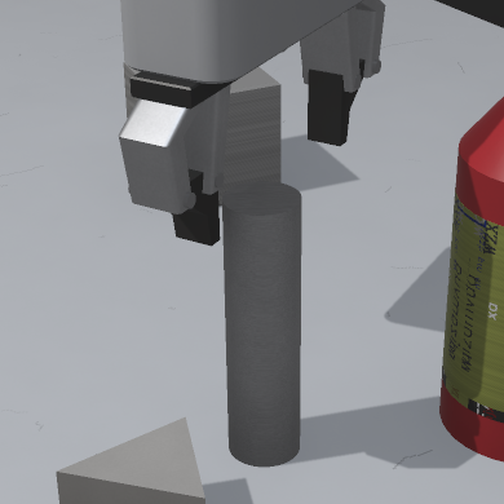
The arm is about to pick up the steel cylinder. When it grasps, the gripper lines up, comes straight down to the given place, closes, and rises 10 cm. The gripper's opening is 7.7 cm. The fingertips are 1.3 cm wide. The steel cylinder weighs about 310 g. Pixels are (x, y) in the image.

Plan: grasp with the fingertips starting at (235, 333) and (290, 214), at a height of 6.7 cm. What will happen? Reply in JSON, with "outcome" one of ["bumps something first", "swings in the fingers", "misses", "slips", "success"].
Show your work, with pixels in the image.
Way in: clear.
The fingers overlap it by 2.4 cm from their tips.
Width at the pads: 2.3 cm
Once gripped, the pads press on it head-on.
Weight: about 310 g
Center of mass: (263, 328), 0.1 cm horizontally from the middle of where it's gripped
The pads can hold that.
Answer: {"outcome": "success"}
